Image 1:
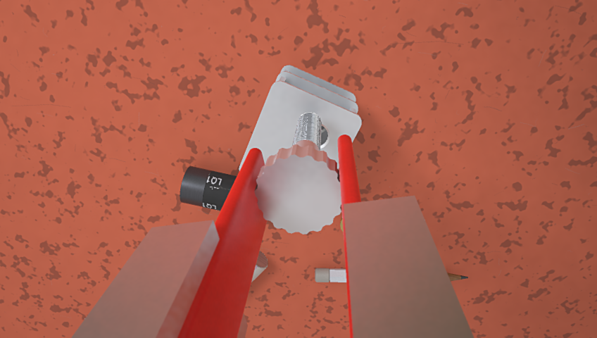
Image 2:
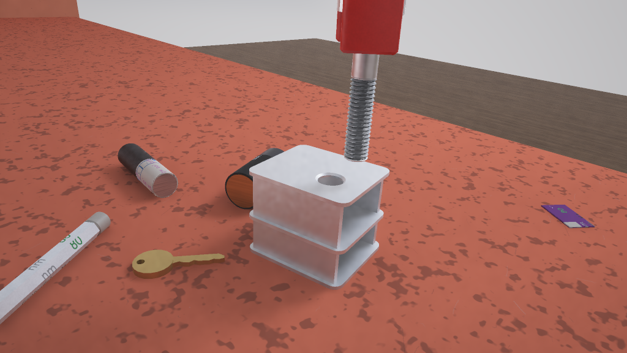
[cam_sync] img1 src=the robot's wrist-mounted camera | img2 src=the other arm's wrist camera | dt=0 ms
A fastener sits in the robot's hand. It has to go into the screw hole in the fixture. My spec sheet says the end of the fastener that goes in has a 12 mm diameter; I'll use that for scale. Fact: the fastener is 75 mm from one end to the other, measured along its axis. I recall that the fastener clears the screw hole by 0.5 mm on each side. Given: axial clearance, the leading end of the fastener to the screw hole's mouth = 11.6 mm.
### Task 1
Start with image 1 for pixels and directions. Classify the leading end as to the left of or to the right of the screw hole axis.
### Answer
left
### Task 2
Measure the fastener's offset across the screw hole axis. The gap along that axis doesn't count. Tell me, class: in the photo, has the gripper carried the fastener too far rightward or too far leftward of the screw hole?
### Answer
It has carried it too far leftward.
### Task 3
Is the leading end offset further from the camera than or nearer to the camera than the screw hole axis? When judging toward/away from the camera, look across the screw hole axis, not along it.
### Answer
nearer
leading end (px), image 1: (309, 122)
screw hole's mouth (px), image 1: (315, 136)
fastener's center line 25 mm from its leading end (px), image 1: (307, 140)
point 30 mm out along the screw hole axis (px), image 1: (313, 158)
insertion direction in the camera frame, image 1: [0.07, -0.42, 0.90]
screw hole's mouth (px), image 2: (330, 178)
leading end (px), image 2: (355, 157)
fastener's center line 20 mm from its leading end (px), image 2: (359, 118)
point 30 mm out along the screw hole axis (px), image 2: (335, 121)
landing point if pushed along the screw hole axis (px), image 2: (353, 179)
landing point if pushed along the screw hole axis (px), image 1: (310, 115)
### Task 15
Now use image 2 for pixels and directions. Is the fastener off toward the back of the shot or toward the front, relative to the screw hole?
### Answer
Toward the back
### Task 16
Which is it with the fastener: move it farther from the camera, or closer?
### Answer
Move it closer to the camera, 2.0 mm.
